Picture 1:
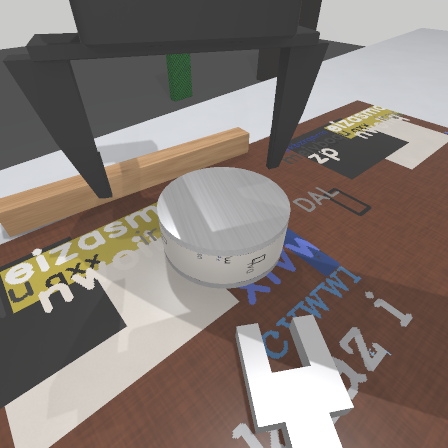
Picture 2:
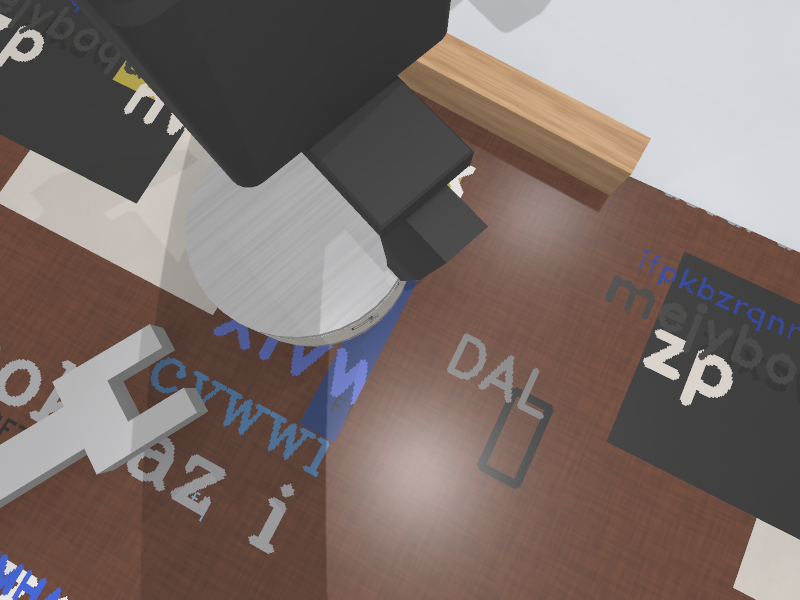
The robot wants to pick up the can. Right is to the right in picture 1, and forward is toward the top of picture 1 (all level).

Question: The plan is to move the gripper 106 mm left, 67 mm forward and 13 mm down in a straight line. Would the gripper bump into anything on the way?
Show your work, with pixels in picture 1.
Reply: Path of the gripper's tip: (195, 180) to (76, 146)
Height above the table: 45 mm to 32 mm
Nothing is in the way.
Answer: No
